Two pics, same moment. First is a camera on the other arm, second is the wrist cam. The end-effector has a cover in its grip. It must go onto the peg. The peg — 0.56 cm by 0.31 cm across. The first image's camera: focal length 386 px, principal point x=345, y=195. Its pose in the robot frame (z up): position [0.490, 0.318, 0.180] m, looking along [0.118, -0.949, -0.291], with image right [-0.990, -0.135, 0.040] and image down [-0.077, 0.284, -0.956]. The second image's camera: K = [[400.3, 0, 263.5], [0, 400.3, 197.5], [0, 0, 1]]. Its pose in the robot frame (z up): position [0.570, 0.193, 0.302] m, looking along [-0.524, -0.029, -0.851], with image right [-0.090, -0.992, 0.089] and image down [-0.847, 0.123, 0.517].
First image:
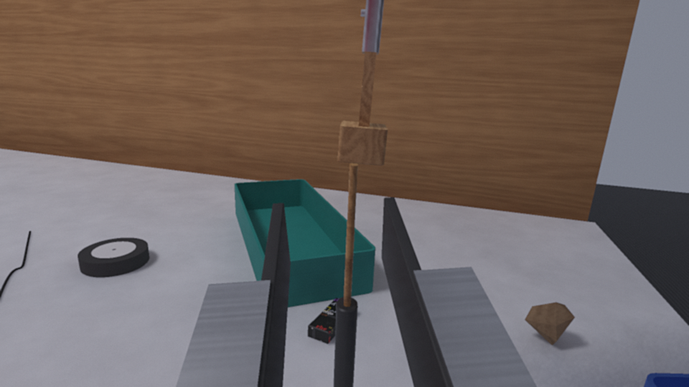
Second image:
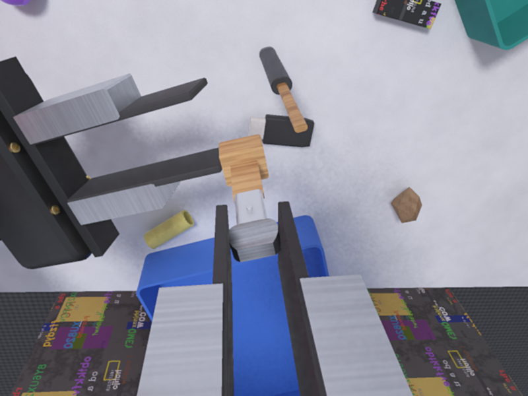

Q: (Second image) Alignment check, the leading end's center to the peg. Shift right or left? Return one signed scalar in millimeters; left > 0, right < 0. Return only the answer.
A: -26

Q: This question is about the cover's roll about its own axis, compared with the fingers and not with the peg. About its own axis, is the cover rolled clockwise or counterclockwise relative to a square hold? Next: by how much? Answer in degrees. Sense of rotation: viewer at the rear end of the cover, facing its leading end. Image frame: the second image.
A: counterclockwise, 10°

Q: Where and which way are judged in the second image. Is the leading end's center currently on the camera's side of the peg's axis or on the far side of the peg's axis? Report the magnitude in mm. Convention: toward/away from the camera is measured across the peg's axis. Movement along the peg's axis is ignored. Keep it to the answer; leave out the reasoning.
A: far side, 1 mm

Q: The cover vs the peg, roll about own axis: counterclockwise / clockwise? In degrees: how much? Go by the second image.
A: clockwise, 4°

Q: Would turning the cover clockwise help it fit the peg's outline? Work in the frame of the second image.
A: No.

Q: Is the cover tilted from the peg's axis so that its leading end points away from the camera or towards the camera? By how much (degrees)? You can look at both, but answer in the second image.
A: towards, 2°

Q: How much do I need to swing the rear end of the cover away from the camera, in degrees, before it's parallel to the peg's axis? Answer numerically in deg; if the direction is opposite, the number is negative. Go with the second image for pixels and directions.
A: -2

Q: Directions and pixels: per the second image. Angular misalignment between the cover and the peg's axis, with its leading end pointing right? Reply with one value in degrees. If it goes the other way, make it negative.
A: -1
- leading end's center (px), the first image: x=360, y=158
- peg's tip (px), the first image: x=353, y=164
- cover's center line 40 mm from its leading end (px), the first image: x=372, y=26
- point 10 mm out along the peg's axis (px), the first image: x=354, y=139
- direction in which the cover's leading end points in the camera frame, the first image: [-0.08, 0.96, 0.28]
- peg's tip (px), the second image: x=301, y=128
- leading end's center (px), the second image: x=242, y=153
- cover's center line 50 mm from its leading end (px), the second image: x=253, y=229
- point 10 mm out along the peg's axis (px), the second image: x=305, y=137
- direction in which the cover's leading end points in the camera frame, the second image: [-0.11, -0.55, 0.83]
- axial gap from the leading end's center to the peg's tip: 8 mm
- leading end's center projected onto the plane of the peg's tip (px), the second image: x=242, y=146
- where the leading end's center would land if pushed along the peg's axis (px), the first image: x=359, y=181
